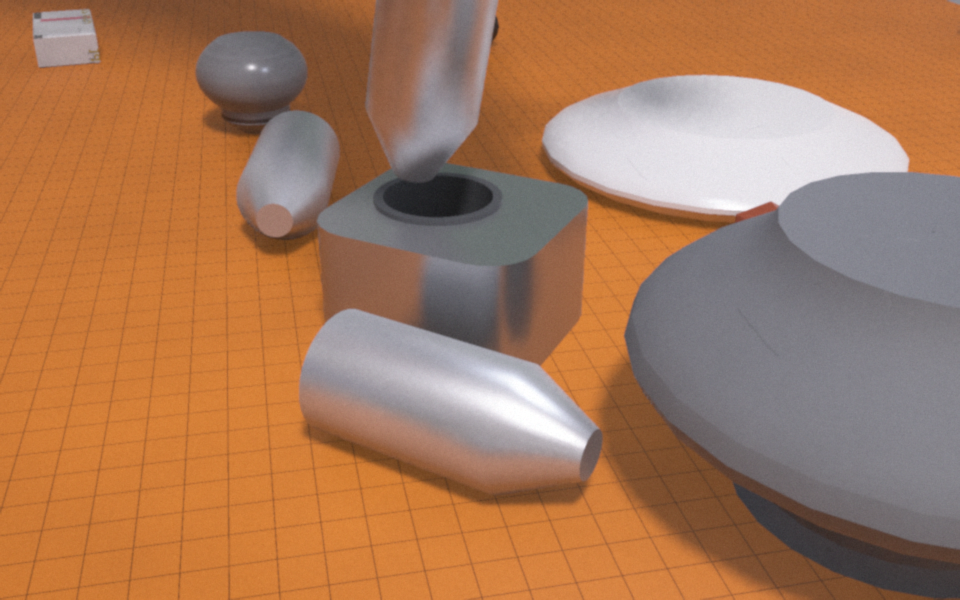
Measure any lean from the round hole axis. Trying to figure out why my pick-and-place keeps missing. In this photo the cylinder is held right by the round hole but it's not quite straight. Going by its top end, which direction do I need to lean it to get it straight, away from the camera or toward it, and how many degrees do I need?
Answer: Away from the camera, 6°
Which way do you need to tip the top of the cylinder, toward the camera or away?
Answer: away
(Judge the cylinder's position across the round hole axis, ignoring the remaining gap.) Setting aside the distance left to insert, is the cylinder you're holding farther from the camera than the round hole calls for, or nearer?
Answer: Farther
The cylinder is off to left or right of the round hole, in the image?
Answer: Left
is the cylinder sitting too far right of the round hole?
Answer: no
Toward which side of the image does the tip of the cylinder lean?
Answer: Left
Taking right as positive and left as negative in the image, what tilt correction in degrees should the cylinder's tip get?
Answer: 8°
